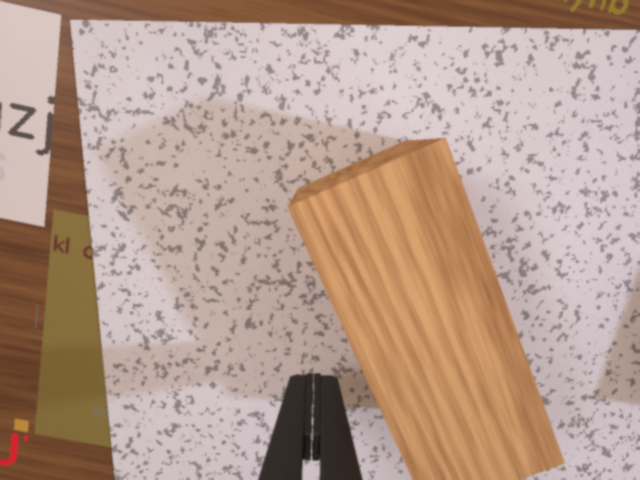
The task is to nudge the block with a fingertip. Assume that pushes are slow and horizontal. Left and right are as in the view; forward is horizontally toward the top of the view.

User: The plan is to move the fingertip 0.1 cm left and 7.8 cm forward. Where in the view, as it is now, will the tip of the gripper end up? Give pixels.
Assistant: [310, 101]

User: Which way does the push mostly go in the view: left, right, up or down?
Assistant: up

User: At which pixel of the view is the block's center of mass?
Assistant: [415, 309]

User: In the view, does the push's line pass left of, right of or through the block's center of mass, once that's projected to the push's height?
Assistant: Left of it

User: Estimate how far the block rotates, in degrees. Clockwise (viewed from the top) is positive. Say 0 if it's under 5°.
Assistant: 16

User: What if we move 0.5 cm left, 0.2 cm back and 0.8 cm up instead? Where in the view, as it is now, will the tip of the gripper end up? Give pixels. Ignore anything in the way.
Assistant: [294, 408]

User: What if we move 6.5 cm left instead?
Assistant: [87, 385]

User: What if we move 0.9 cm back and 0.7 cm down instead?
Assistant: [313, 397]
